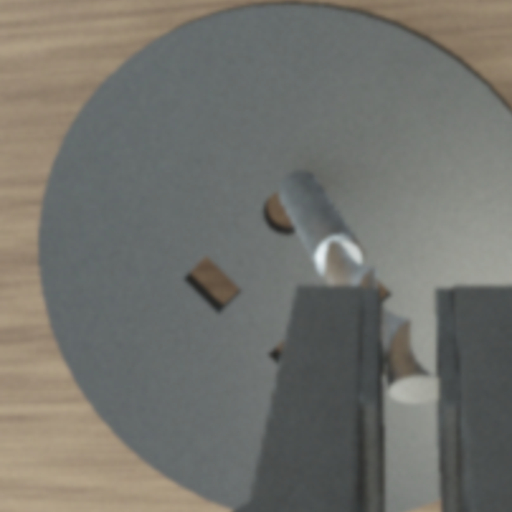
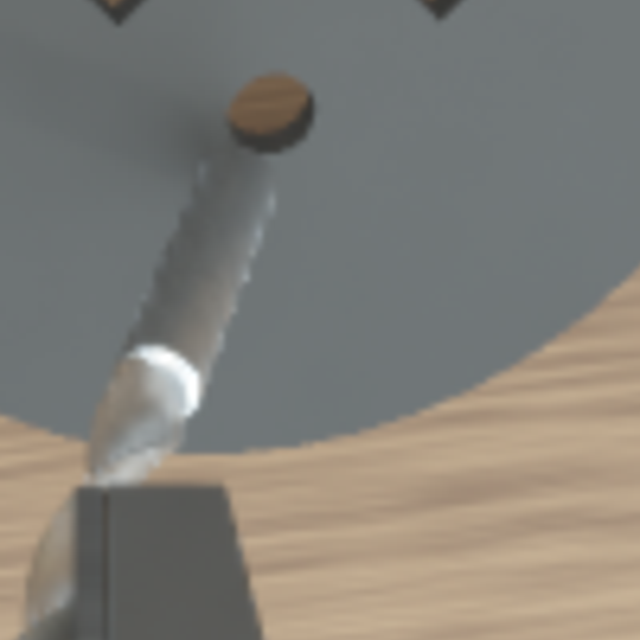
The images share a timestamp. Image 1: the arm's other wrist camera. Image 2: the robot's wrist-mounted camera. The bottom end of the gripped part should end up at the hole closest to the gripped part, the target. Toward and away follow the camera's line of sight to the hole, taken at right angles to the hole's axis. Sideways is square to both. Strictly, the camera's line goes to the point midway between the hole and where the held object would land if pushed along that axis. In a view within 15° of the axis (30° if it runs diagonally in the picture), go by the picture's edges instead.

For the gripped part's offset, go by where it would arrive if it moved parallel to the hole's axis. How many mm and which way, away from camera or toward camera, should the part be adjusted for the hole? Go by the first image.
5.5 mm away from the camera.
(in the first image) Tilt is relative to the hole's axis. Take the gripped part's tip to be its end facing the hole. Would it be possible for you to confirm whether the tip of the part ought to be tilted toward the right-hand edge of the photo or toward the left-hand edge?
It ought to be tilted toward the right-hand edge.
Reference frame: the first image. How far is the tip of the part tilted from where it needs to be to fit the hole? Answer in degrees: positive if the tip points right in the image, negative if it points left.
-17°
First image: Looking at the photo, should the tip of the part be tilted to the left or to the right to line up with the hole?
To the right.
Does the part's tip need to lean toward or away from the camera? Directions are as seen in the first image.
It needs to lean toward the camera.
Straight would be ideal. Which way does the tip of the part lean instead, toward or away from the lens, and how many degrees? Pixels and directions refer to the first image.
Away from the lens, 10°
